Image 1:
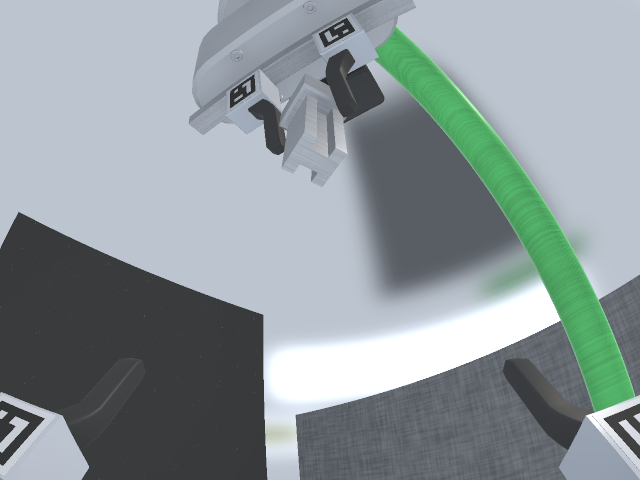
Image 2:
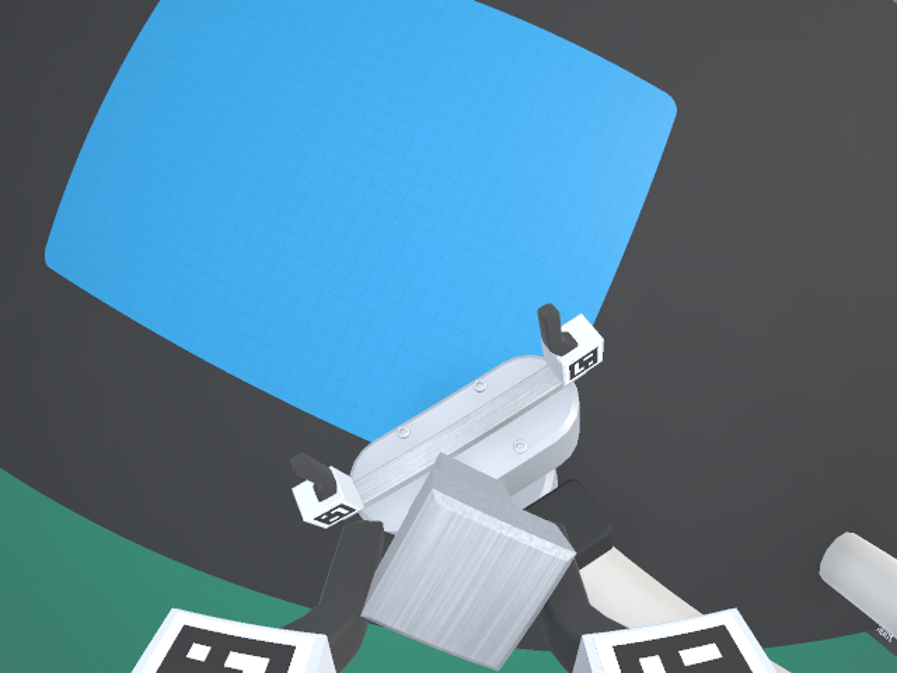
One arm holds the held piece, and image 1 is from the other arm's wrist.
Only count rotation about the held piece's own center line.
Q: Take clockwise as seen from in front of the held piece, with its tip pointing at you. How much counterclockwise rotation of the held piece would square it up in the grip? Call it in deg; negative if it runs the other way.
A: -28
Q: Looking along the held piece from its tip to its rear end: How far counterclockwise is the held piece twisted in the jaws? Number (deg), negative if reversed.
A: 28
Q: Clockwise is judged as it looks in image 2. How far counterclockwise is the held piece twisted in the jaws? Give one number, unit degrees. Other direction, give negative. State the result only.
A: -28
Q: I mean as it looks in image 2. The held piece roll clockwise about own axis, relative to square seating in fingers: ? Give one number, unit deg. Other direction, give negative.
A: 28
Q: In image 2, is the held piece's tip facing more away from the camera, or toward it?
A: Away
